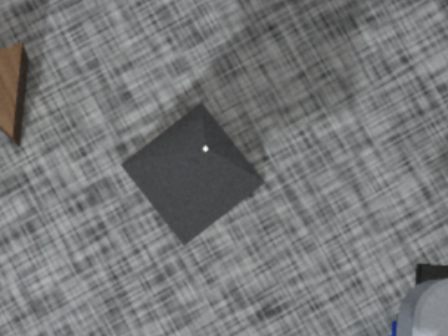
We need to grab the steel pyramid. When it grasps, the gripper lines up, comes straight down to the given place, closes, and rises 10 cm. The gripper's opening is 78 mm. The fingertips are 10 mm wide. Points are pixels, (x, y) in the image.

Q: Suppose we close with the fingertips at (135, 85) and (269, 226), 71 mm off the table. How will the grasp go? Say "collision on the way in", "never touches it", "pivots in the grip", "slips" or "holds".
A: holds
